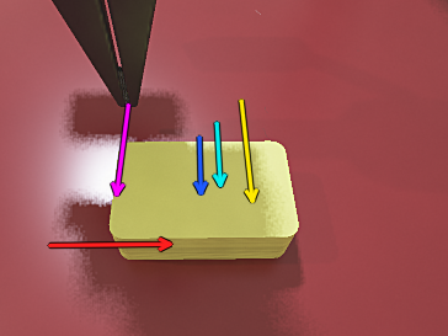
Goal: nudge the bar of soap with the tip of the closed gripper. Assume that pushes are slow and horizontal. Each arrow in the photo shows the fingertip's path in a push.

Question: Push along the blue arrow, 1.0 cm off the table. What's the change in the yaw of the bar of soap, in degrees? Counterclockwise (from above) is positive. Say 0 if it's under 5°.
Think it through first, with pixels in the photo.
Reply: The push goes from (199, 137) to (200, 192).
In the photo, it goes mostly down.
The center of mass is at (202, 199).
The push's line passes through the center of mass.
Pushing down, through the center of mass, slides it with almost no turn.
Answer: 0
